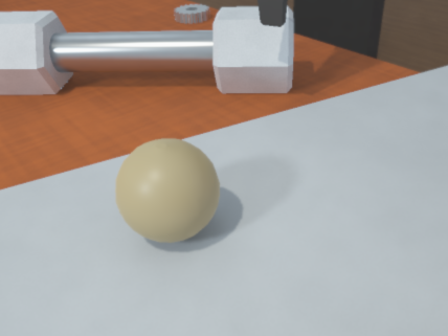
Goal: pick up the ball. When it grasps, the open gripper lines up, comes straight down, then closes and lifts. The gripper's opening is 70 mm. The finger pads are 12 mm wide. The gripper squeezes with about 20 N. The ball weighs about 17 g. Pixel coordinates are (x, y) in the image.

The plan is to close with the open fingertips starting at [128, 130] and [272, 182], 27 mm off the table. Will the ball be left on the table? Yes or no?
Yes
